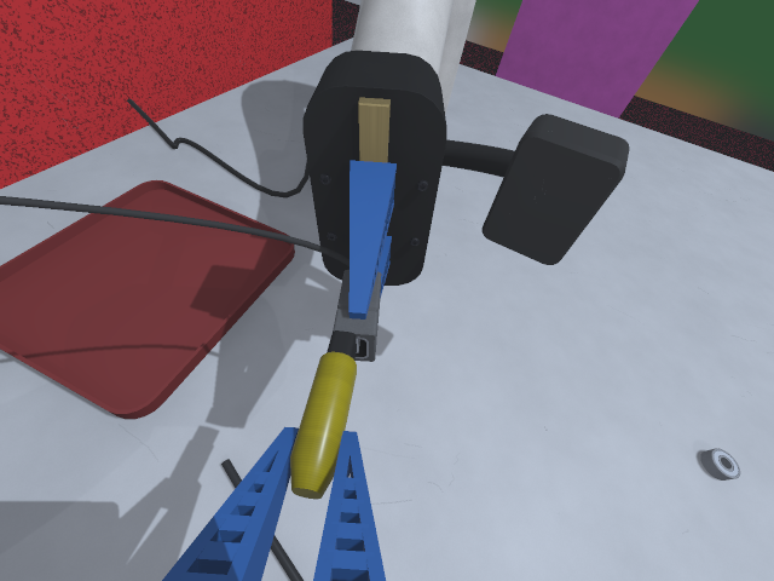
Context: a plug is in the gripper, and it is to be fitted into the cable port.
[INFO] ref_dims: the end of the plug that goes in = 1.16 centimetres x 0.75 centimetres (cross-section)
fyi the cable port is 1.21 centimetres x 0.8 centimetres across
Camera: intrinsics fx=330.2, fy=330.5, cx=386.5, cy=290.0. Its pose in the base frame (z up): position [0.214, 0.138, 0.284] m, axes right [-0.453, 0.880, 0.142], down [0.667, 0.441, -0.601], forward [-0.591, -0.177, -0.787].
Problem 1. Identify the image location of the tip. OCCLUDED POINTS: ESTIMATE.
(344,341)
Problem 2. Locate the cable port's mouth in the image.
(354,348)
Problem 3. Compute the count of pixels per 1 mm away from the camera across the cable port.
1.5
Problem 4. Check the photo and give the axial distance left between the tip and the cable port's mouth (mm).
3.2 mm
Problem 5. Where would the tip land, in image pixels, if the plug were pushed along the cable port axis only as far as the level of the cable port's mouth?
(346,333)
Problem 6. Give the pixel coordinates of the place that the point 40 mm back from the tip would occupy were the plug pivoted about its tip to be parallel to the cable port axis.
(322,483)
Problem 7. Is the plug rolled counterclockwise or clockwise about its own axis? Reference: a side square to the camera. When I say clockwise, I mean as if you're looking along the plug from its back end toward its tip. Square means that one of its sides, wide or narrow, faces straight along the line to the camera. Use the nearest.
counterclockwise
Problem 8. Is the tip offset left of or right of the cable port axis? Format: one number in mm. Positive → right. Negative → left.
-3.5
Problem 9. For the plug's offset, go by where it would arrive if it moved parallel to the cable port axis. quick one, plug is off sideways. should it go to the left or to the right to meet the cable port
to the right
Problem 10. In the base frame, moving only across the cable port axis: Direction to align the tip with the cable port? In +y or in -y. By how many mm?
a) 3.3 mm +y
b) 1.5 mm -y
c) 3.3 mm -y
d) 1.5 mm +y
a
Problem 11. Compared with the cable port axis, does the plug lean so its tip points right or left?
right
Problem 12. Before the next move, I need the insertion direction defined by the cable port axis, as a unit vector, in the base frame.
[-0.91, -0.40, -0.06]
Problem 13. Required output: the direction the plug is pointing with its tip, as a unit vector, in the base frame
[-0.94, -0.33, -0.10]
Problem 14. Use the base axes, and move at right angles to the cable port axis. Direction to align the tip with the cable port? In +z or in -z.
-z
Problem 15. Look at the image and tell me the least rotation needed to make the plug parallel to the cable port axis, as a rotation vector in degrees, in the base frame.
[-1, 2, 4]
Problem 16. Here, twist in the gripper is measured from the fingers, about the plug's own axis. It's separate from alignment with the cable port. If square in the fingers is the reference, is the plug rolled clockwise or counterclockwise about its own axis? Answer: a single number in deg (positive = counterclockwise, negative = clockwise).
0
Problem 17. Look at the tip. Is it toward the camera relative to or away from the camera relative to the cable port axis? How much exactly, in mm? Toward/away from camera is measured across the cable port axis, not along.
toward, 8.5 mm
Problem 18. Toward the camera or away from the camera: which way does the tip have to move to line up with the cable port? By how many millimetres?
away, 8.5 mm
